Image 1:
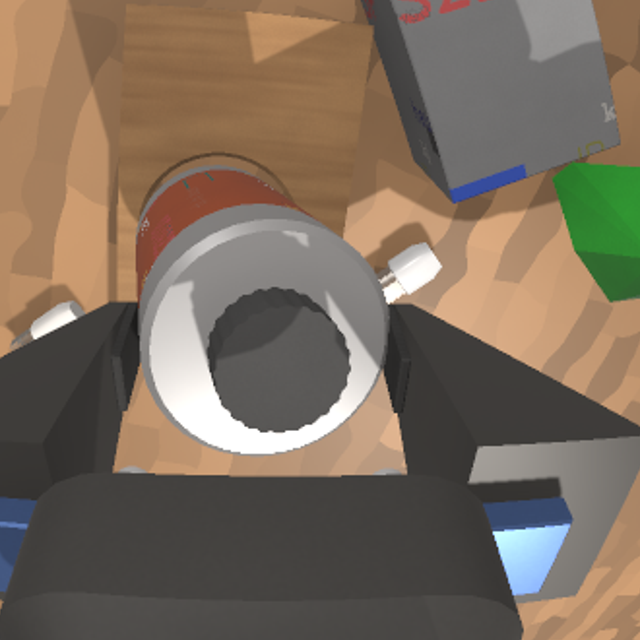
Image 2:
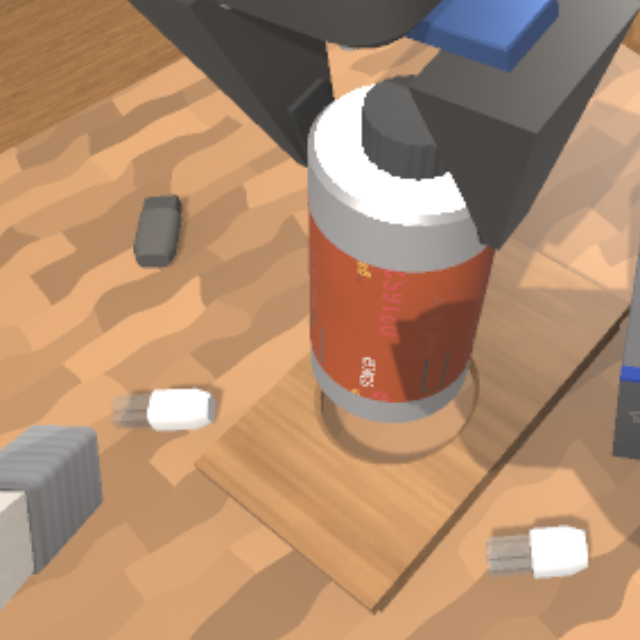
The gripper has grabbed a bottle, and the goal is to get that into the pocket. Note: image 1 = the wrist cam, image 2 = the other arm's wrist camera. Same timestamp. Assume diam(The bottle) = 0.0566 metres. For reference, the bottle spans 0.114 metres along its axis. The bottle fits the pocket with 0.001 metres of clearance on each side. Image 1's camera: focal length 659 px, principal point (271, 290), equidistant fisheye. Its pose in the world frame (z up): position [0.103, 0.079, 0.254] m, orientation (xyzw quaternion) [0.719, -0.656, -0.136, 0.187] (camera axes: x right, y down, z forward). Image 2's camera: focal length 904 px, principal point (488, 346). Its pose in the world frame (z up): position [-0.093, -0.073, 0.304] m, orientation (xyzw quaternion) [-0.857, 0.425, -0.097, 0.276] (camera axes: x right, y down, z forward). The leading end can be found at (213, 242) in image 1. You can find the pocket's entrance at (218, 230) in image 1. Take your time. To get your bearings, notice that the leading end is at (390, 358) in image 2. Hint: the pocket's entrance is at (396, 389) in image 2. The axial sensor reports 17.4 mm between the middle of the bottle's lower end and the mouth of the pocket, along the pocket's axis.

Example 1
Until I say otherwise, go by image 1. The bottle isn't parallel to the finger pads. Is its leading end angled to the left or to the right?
Left
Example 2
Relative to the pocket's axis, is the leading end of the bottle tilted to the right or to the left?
Left
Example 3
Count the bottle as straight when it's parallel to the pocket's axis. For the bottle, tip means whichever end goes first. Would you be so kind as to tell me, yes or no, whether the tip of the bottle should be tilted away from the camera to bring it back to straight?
No
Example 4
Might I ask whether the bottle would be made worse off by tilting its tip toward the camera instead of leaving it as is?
No
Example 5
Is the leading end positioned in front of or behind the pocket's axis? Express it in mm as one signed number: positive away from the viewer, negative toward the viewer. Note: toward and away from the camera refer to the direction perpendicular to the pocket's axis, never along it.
-2.2
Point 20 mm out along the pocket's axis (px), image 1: (217, 251)
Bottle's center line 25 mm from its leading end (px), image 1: (223, 259)
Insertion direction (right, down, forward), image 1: [-0.05, -0.45, 0.89]
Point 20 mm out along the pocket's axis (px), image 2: (388, 361)
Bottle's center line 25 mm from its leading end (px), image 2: (394, 316)
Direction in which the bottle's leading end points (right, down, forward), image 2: [-0.15, 0.59, 0.80]
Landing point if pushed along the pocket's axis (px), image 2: (397, 383)
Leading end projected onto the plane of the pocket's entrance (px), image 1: (215, 225)
